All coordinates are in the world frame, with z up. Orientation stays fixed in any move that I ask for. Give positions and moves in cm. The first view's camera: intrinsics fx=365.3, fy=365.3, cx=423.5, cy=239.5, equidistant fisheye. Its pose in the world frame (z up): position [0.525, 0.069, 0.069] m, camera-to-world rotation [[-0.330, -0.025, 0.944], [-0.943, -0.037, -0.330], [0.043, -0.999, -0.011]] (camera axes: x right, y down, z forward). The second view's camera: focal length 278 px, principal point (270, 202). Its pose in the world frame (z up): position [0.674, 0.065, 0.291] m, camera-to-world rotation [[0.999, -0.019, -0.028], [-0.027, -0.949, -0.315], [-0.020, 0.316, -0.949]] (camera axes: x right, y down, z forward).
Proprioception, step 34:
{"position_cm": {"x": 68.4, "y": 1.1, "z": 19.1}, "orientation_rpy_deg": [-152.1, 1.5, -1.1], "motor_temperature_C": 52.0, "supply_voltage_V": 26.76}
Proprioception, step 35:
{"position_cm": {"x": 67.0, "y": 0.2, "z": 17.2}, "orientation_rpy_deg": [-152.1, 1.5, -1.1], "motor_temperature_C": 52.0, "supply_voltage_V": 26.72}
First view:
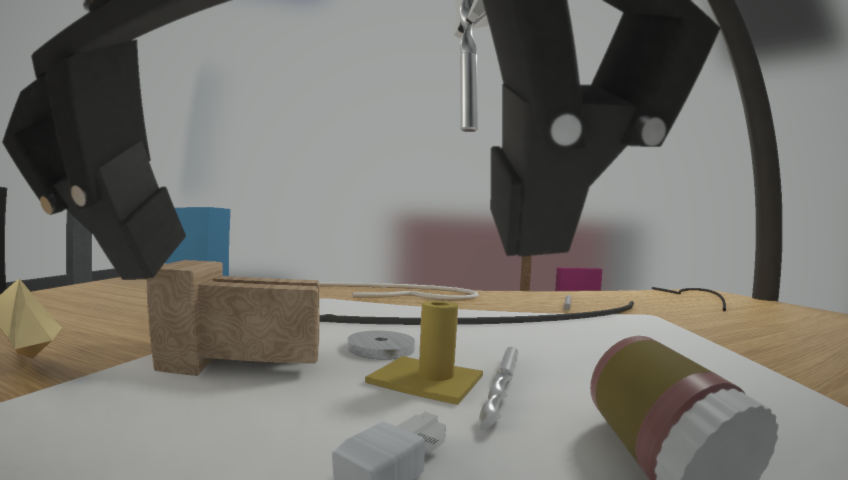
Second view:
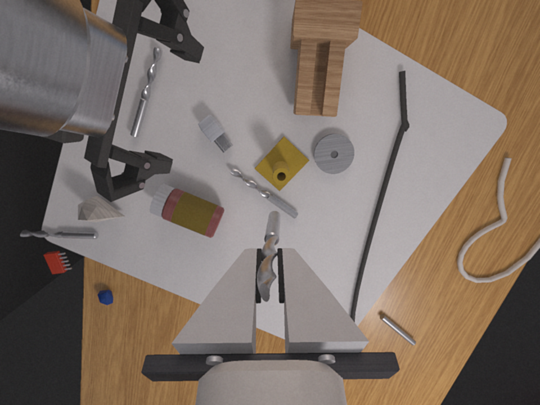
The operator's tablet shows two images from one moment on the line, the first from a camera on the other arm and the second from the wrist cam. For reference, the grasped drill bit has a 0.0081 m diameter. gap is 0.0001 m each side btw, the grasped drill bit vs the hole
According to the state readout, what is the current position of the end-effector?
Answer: {"x": 67.0, "y": 0.2, "z": 17.2}
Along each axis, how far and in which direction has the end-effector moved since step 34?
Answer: {"x": -1.4, "y": -0.9, "z": -1.9}
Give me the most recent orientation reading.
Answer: [-152.1, 1.5, -1.1]
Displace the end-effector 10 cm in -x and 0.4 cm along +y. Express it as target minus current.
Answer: {"x": -10.0, "y": 0.4, "z": 0.0}
